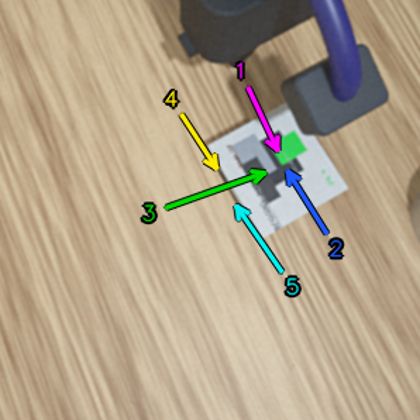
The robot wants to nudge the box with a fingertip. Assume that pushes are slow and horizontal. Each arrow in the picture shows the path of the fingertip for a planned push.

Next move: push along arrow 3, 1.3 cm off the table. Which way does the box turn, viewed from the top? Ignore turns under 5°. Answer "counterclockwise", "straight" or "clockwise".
straight
